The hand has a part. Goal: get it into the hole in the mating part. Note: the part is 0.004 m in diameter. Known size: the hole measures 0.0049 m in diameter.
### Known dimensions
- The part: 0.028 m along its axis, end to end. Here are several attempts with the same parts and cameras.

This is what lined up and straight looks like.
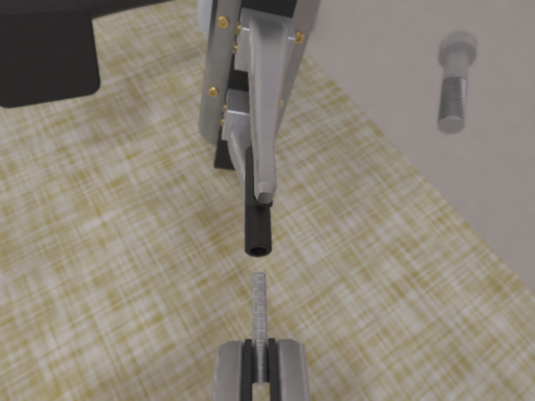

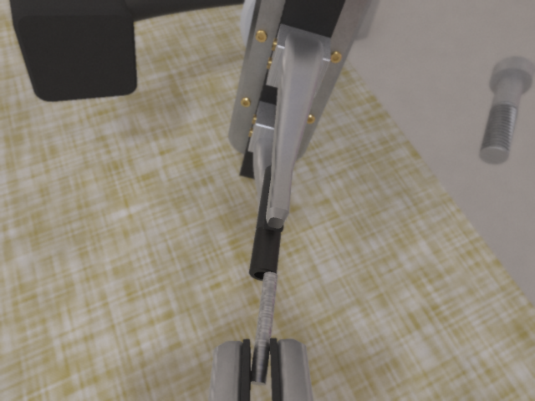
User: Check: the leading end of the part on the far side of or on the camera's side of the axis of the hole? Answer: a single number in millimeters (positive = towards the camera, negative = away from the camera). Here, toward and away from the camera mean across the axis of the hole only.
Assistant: 3
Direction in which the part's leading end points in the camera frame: [0.12, -0.80, 0.59]

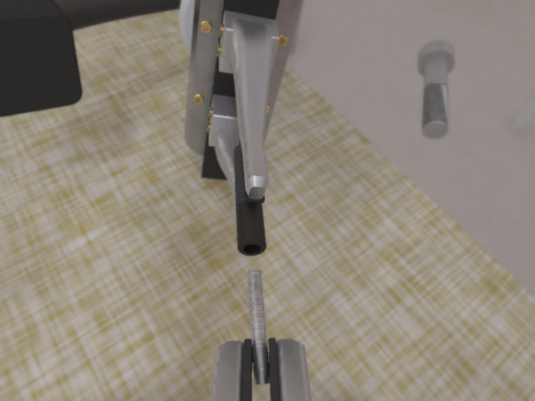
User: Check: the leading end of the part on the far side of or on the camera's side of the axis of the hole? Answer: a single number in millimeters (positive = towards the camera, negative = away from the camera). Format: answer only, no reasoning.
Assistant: -3
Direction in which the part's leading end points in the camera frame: [-0.09, -0.87, 0.48]

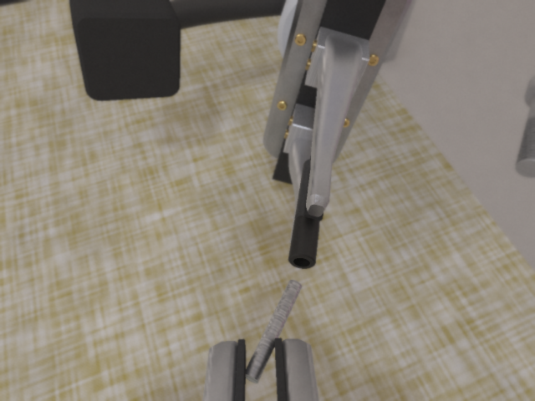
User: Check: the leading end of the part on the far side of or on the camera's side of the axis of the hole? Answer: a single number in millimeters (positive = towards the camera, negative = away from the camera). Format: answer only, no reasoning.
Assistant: -1
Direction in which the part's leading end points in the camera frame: [0.42, -0.66, 0.62]
